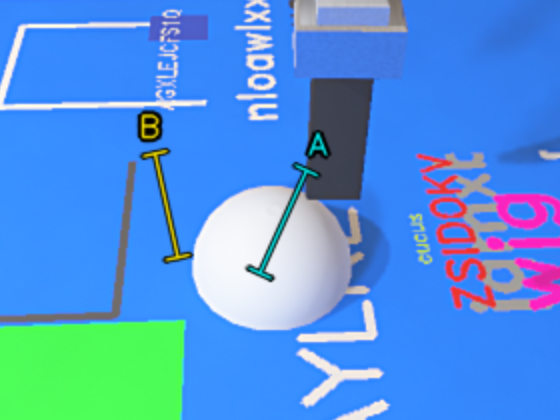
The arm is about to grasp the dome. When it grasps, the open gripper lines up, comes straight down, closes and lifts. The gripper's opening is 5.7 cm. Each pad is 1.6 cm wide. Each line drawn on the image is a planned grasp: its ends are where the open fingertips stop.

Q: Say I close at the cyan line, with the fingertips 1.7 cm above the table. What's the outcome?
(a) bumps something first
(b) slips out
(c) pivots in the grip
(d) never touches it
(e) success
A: a
